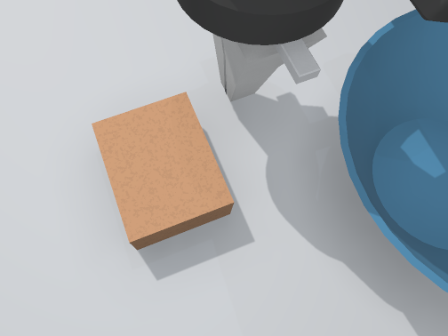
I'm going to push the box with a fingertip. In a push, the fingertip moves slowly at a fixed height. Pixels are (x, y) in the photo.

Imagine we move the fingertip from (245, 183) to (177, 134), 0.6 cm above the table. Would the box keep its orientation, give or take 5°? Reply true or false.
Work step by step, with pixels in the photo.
In the photo, it goes mostly left.
The center of mass is at (162, 169). Projected to the push's height, it's at (163, 173).
The push's line passes above the center of mass.
Pushing left, above the center of mass, turns it counterclockwise.
Answer: false
